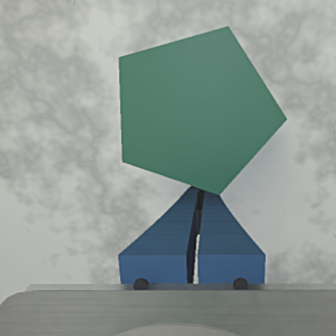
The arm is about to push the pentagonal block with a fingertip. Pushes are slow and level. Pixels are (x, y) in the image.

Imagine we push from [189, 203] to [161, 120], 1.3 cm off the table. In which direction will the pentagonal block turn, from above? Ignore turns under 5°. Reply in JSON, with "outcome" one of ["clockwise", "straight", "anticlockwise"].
{"outcome": "clockwise"}
